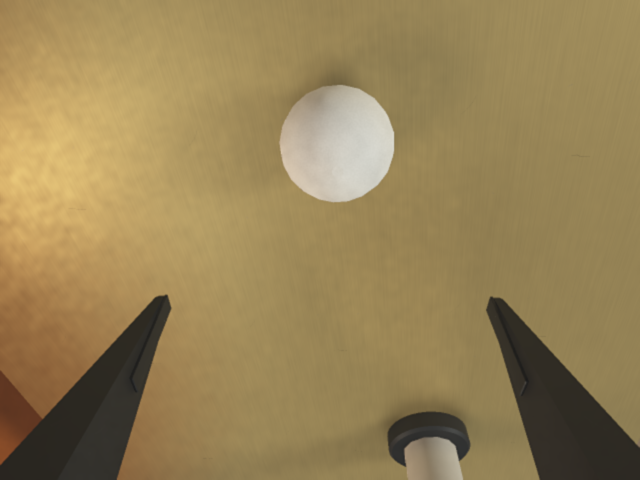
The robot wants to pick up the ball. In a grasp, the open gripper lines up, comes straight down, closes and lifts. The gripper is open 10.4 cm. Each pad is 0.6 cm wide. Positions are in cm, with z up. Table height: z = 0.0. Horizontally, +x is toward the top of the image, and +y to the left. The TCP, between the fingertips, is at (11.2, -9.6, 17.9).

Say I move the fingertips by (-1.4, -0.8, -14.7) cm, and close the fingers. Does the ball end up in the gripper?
Yes

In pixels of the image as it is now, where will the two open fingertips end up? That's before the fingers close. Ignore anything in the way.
(256, 149) and (426, 149)

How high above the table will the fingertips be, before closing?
3.2 cm
